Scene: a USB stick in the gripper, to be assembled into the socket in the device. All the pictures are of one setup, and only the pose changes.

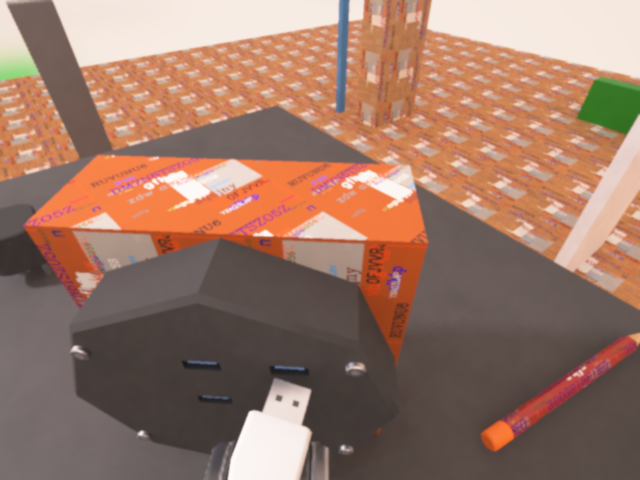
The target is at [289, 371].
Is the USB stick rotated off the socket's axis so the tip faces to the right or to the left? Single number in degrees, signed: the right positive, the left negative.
+10
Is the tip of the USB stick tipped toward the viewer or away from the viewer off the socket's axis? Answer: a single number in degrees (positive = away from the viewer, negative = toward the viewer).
-2
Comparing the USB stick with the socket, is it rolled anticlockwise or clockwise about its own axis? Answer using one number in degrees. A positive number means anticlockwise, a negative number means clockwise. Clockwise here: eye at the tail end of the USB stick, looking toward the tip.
-9
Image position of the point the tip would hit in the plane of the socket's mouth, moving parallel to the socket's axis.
[294, 371]
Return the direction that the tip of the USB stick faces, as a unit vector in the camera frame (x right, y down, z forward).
[0.25, -0.65, 0.72]
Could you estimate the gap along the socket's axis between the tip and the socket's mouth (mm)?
5.1 mm

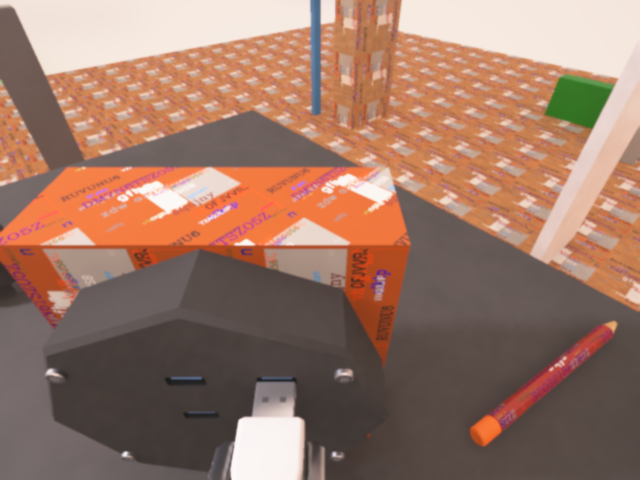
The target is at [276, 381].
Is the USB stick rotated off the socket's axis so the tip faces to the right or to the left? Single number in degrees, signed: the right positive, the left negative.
0
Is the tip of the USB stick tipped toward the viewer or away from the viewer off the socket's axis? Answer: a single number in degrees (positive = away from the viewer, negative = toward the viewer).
0
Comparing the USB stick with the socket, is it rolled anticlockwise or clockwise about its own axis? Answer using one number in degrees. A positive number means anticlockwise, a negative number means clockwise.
0
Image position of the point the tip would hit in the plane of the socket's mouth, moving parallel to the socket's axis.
[276, 381]
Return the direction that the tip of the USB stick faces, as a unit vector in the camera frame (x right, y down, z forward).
[0.00, -0.65, 0.76]
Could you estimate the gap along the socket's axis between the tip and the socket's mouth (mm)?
1.2 mm

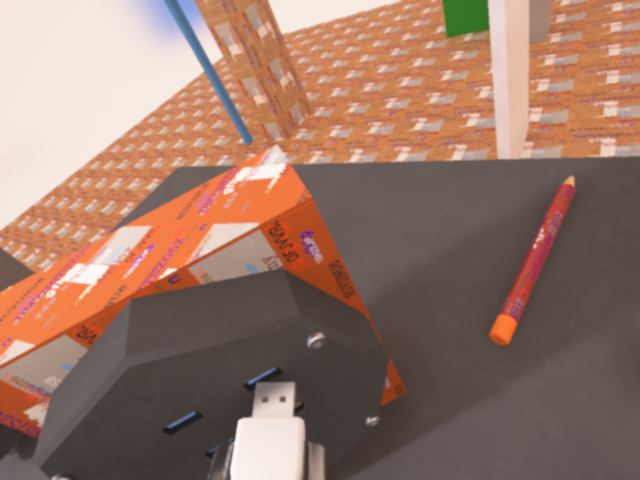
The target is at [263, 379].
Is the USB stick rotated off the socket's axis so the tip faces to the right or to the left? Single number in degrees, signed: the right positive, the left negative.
+19
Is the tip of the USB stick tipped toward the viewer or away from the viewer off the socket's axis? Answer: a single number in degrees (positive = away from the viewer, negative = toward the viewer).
-4
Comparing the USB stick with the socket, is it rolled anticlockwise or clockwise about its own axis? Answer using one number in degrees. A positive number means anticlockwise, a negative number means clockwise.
-19
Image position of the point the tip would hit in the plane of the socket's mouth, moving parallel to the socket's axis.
[274, 376]
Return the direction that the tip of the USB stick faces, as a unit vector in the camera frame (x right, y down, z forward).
[0.00, -0.65, 0.76]
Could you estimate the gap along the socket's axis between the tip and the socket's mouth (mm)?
3.4 mm

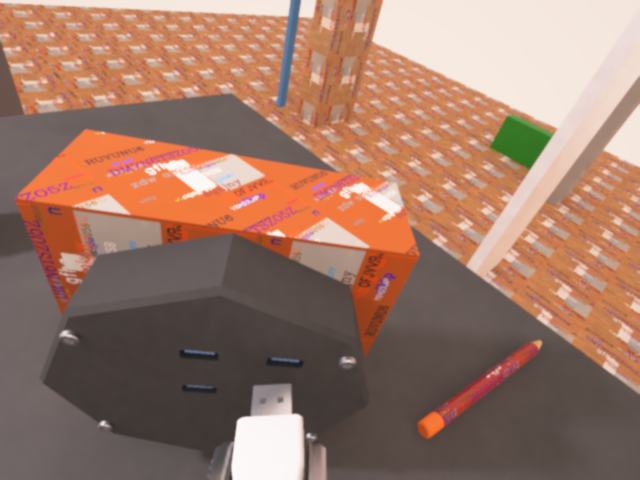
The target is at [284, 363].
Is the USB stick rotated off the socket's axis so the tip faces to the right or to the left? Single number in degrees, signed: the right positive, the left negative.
-1
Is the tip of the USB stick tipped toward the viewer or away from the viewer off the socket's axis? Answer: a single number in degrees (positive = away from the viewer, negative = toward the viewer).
+8
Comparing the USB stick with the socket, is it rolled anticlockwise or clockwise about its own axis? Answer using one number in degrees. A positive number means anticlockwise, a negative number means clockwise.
+12
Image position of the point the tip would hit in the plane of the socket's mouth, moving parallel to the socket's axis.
[275, 358]
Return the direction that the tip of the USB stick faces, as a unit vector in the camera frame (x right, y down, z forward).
[-0.06, -0.55, 0.83]
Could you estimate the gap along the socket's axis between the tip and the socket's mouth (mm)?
10.7 mm

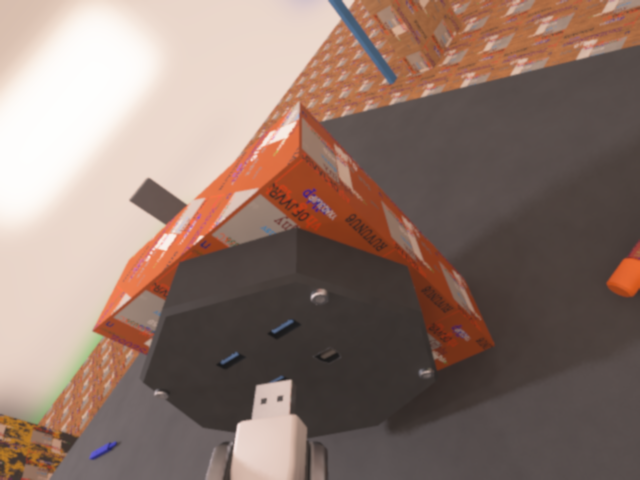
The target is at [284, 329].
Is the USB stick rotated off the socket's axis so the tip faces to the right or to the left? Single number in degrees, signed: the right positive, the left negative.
+2
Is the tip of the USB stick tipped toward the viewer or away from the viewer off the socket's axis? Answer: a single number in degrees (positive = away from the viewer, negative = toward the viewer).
0
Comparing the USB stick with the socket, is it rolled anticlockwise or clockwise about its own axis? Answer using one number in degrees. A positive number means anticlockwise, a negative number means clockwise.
-24
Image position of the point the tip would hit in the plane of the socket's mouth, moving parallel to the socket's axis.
[279, 332]
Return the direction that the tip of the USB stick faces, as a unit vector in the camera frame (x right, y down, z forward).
[0.00, -0.65, 0.76]
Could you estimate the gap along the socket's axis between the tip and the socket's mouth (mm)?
19.9 mm

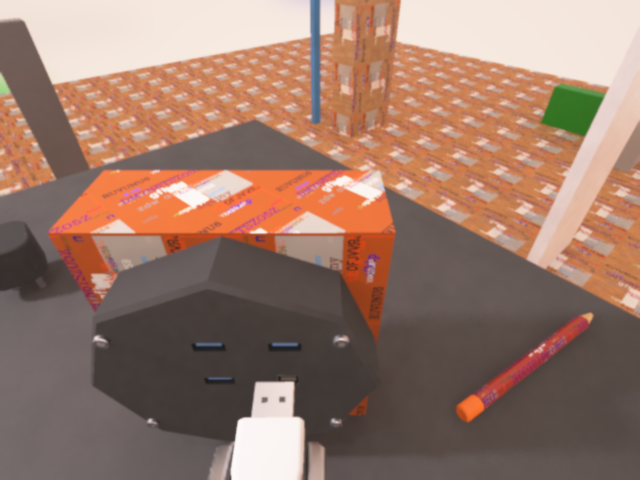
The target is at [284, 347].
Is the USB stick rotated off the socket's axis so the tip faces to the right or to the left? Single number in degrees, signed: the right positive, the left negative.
-1
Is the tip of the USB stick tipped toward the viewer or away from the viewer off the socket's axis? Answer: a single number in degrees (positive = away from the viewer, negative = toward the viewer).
-2
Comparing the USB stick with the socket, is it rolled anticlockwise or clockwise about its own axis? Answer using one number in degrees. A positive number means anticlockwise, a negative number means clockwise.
0
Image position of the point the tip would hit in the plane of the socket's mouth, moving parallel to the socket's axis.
[281, 328]
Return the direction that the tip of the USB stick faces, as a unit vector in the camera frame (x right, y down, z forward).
[-0.01, -0.66, 0.75]
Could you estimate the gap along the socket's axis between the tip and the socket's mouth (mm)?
21.7 mm

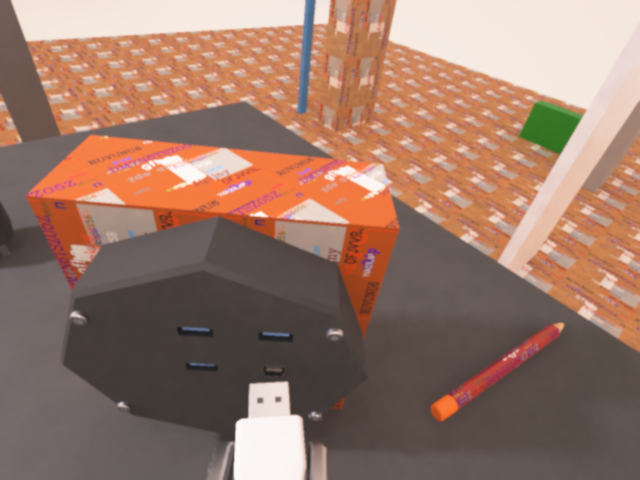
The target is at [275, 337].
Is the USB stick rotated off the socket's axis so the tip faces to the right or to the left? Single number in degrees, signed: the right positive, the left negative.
-7
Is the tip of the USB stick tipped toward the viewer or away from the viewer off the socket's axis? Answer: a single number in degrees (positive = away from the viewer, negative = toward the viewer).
+2
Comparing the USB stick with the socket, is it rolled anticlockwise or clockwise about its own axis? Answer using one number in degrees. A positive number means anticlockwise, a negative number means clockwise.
0
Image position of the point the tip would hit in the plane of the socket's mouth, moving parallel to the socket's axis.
[275, 330]
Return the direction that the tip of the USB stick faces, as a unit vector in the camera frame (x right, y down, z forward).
[-0.12, -0.64, 0.76]
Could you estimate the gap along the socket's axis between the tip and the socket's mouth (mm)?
21.1 mm

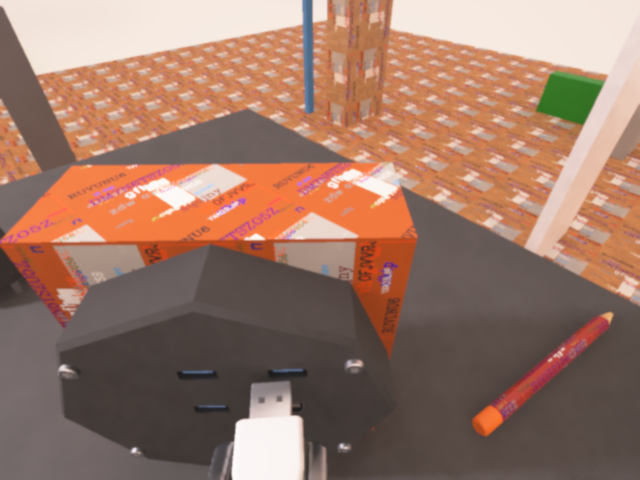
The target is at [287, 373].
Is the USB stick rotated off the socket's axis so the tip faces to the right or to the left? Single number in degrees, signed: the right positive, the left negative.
-3
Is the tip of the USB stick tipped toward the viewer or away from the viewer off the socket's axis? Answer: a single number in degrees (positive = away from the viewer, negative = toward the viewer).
0
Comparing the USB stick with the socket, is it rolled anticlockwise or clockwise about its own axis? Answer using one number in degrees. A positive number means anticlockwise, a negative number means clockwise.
0
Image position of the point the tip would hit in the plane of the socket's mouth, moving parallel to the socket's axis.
[272, 374]
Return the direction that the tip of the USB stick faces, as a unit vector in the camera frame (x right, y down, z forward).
[-0.07, -0.66, 0.75]
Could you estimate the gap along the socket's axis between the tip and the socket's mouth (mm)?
3.8 mm
